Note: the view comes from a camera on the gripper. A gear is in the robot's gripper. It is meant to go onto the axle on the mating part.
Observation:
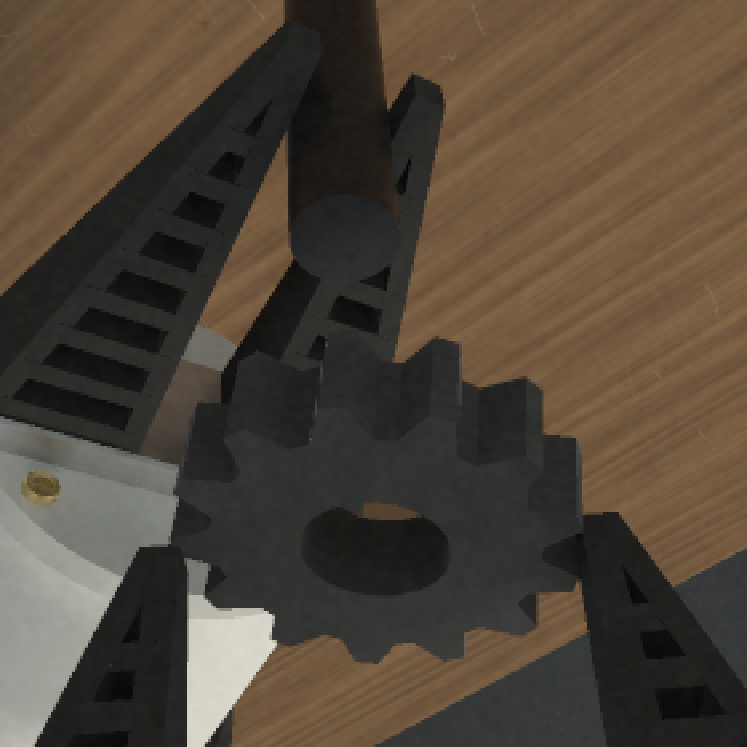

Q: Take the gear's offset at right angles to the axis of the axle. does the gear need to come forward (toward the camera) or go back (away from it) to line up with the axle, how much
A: forward, 5 mm
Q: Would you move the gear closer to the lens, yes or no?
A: Yes
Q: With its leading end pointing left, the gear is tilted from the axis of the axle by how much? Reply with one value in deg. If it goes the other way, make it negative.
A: -8
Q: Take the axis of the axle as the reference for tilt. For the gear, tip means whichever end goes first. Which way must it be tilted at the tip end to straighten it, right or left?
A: left
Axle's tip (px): (344, 239)
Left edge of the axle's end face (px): (289, 243)
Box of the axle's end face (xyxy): [288, 194, 400, 282]
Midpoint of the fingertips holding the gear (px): (381, 544)
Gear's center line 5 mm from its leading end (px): (379, 514)
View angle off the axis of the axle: 39 degrees
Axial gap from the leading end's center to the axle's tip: 29 mm
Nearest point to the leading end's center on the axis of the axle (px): (357, 439)
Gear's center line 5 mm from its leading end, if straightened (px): (386, 514)
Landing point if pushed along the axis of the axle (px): (367, 275)
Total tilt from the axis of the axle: 8 degrees
